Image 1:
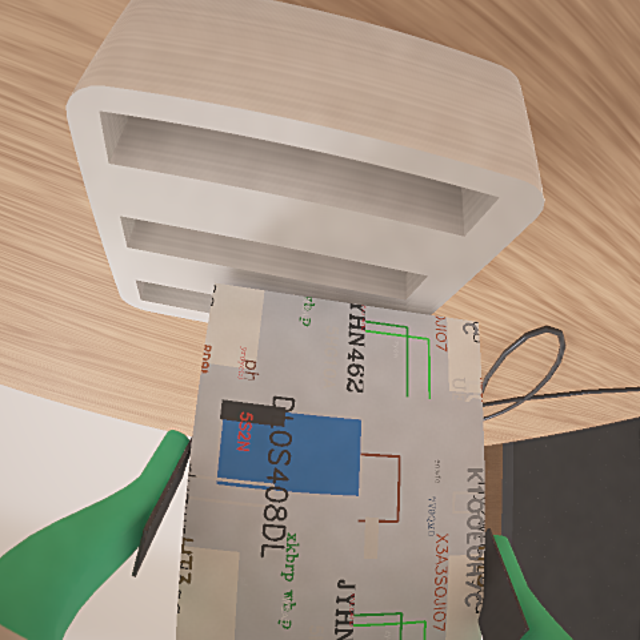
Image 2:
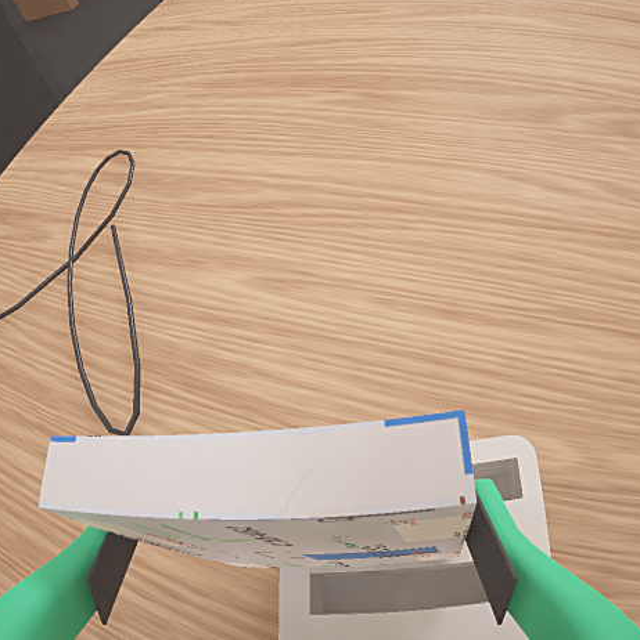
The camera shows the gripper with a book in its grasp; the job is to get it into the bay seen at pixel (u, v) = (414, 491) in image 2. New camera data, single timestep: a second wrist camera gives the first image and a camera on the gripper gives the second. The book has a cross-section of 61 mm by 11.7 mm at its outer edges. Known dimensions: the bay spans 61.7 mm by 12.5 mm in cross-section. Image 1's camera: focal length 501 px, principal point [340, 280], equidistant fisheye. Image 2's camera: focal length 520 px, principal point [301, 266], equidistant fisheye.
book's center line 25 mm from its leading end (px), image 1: [342, 422]
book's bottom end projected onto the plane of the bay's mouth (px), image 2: [348, 547]
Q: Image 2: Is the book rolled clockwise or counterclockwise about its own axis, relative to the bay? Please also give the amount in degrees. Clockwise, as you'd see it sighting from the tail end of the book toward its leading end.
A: 0°
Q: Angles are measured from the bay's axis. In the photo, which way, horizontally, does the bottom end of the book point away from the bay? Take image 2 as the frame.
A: Right
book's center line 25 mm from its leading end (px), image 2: [328, 536]
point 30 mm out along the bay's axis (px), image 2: [411, 466]
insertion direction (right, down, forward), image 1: [0.08, -0.89, 0.45]
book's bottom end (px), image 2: [347, 546]
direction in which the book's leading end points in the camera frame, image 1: [0.05, -0.89, 0.45]
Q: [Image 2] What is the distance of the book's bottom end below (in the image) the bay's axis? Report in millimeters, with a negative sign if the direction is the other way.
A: 15.0
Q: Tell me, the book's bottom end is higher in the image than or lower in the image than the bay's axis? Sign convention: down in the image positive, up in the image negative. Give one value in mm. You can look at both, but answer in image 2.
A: 15.0
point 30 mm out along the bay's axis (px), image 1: [239, 430]
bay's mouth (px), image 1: [257, 312]
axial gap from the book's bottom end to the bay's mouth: 2.5 mm
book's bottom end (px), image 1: [347, 313]
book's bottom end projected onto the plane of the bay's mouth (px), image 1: [348, 303]
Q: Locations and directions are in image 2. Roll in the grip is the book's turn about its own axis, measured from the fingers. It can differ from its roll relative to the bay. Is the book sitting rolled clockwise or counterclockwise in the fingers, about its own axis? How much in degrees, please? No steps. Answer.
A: 0°
